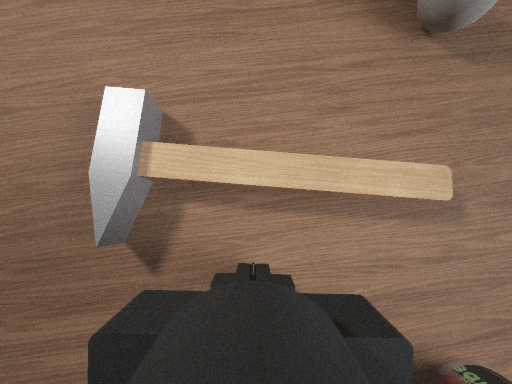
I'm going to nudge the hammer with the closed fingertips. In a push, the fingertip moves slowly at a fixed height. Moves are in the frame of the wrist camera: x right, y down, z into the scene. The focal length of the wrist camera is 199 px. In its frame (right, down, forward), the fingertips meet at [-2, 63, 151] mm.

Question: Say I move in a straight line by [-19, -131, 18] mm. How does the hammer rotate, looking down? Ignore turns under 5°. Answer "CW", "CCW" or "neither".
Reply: CCW

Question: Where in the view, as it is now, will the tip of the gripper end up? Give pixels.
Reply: [231, 111]

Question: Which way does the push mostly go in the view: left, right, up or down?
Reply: up

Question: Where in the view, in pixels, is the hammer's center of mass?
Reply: [147, 156]

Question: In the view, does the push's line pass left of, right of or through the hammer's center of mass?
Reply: Right of it
